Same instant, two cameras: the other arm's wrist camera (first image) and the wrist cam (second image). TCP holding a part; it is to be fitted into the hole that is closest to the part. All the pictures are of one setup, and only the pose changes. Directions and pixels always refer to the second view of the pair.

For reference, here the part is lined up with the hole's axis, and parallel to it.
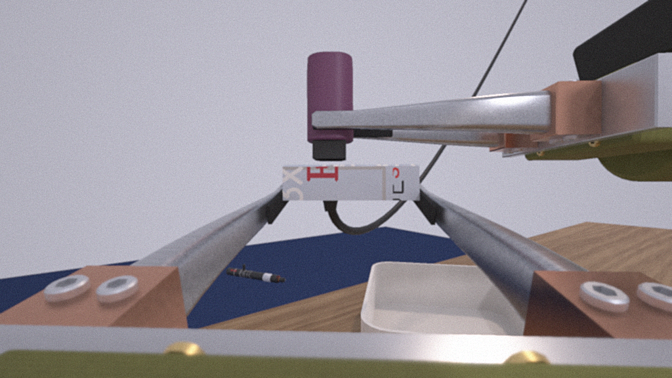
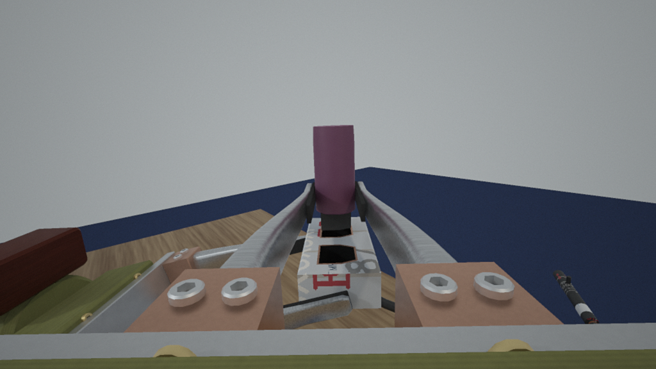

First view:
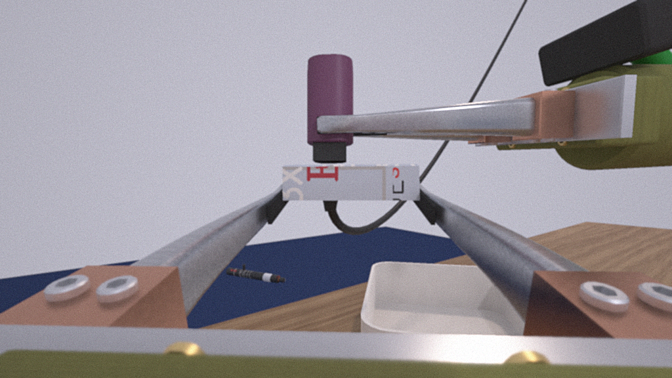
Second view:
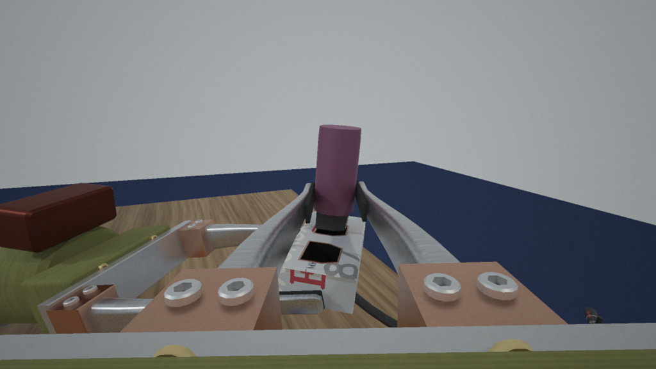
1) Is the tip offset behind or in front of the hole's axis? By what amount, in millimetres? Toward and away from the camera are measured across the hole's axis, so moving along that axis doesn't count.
in front, 0.1 mm
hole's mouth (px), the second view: [332, 228]
